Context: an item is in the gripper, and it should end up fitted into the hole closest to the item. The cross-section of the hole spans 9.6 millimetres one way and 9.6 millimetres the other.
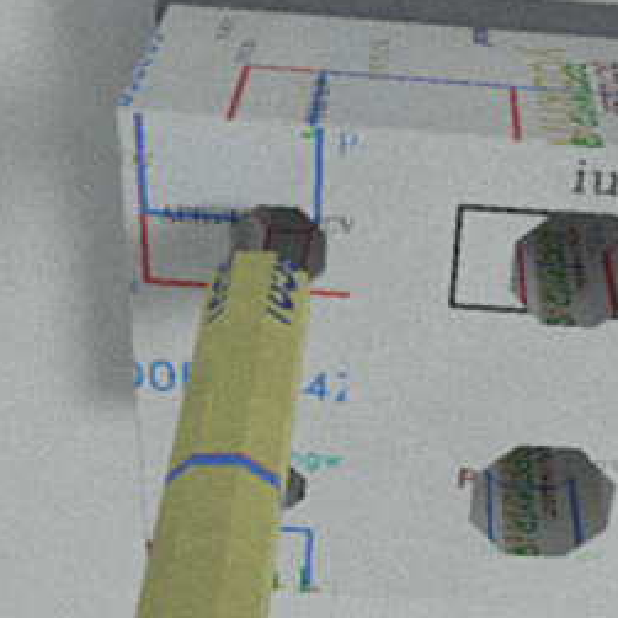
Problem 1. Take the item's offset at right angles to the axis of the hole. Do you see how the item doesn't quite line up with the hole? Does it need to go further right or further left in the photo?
It needs to go further right.

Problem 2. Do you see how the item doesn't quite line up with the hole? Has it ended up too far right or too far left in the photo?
It's ended up too far left.

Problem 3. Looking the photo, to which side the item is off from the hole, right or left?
Left

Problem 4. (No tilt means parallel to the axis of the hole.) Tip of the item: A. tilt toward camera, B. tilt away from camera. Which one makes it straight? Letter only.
B

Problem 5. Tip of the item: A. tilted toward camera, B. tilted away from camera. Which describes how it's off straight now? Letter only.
A

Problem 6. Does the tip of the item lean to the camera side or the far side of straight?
It leans to the camera side, by 10.3°.
